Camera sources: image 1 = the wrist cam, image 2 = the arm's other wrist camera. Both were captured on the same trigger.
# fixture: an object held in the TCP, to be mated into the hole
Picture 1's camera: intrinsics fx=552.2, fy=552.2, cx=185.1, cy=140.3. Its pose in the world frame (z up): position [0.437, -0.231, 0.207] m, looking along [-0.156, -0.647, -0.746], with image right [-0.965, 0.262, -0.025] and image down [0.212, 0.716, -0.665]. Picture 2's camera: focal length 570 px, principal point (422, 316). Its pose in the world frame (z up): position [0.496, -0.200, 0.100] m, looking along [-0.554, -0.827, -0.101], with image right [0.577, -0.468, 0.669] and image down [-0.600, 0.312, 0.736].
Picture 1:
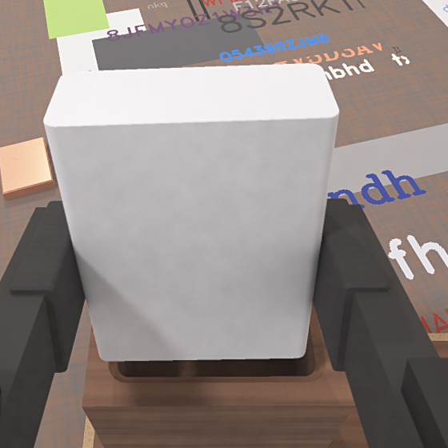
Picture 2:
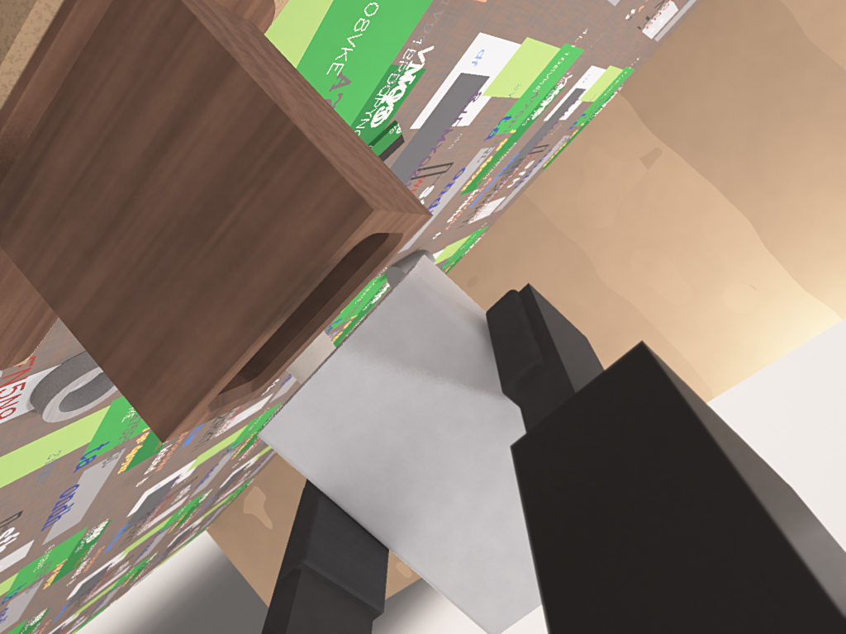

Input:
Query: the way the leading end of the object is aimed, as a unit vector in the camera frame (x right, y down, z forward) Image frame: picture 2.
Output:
[-0.73, -0.68, -0.09]
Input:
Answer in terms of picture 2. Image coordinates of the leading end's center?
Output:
(340, 344)
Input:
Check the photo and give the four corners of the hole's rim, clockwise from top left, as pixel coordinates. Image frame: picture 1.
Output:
(121, 299), (307, 297), (318, 373), (115, 374)
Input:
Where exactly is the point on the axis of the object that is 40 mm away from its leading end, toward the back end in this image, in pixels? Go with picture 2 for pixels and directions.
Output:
(488, 477)
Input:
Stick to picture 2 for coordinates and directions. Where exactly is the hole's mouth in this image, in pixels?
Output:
(304, 323)
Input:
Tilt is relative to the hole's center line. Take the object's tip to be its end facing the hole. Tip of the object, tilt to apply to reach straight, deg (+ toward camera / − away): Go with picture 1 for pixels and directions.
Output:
-12°
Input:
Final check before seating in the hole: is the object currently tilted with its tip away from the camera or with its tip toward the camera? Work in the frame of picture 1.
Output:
It is tilted with its tip 12° toward the camera.
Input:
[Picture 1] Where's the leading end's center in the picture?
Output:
(201, 326)
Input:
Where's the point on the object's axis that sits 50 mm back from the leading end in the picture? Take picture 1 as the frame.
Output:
(193, 156)
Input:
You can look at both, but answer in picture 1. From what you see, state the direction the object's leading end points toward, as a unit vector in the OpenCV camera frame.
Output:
[0.05, 0.81, 0.59]
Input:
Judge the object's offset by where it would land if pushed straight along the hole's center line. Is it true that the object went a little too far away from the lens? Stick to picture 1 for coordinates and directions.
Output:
No
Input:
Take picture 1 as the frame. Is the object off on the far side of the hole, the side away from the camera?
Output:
No
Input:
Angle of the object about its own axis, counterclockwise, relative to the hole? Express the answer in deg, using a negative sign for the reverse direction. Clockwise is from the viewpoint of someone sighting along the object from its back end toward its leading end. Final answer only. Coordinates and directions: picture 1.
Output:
0
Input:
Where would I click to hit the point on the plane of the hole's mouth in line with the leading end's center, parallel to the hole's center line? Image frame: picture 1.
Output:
(201, 340)
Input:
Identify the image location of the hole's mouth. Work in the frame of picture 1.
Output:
(215, 334)
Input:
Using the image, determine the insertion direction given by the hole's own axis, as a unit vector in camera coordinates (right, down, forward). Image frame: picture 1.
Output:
[0.03, 0.67, 0.75]
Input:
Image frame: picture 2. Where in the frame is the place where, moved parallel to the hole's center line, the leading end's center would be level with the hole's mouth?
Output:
(312, 313)
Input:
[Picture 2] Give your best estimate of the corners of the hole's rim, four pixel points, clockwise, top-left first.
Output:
(363, 241), (399, 239), (261, 385), (207, 409)
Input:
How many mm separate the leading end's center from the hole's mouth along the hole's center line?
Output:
8.4 mm
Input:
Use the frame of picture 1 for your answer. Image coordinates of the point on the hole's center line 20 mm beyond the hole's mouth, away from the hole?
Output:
(216, 297)
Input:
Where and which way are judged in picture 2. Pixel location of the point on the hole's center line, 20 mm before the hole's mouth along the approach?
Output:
(370, 398)
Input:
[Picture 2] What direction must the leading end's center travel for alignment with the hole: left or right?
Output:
Left
